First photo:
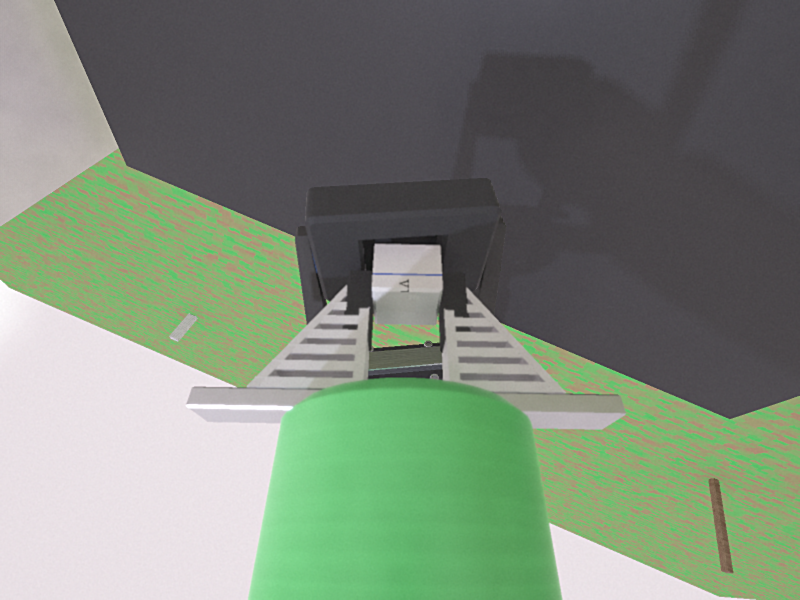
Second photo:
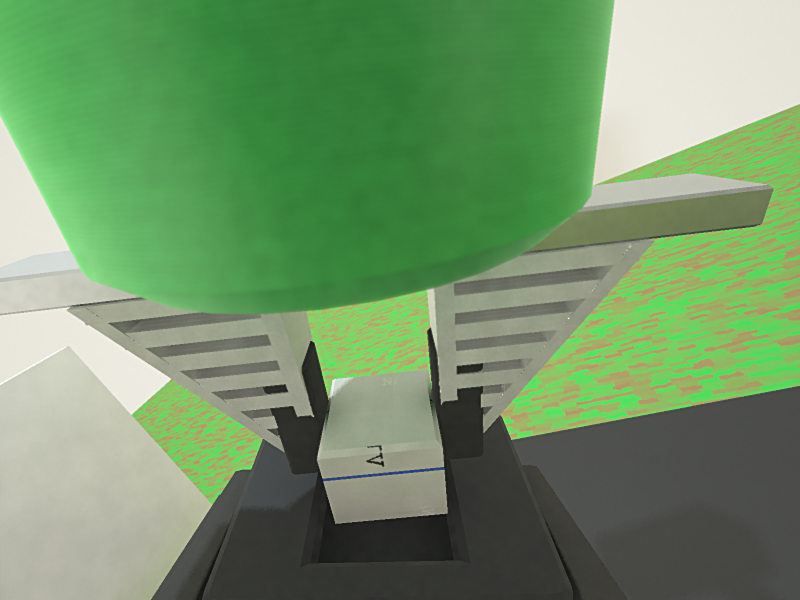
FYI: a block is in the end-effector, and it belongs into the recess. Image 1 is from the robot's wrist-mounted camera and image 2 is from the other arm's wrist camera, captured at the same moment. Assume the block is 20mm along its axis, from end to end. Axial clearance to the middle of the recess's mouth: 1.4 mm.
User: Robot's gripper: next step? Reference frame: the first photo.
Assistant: Swing the block's rear end 6.5 degrees right, pivoting on its leading end. Move the block 3 mm to the far side. Then push it straight in.

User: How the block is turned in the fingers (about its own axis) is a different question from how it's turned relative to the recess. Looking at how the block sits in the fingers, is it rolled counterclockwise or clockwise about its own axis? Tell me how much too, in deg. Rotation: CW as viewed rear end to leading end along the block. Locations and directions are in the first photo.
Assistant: 0.0 degrees
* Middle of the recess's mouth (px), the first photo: (402, 266)
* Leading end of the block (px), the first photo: (406, 263)
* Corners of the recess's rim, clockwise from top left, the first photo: (362, 242), (443, 237), (436, 285), (367, 290)
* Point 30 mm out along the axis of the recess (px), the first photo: (411, 334)
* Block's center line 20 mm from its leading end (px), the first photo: (406, 308)
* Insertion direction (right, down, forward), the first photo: [-0.10, -0.82, 0.56]
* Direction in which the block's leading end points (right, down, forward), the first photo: [0.01, -0.83, 0.56]
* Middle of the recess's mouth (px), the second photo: (385, 488)
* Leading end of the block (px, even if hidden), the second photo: (390, 473)
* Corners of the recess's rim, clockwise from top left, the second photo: (329, 440), (439, 438), (461, 555), (309, 558)
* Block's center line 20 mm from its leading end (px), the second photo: (379, 406)
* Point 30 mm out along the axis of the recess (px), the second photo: (383, 381)
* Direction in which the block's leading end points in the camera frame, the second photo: [0.12, 0.89, 0.43]
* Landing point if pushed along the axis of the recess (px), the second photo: (390, 477)
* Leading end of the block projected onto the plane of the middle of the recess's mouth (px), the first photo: (406, 260)

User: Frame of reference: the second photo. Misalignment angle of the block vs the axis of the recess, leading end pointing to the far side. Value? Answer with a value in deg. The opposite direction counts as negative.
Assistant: 0.1
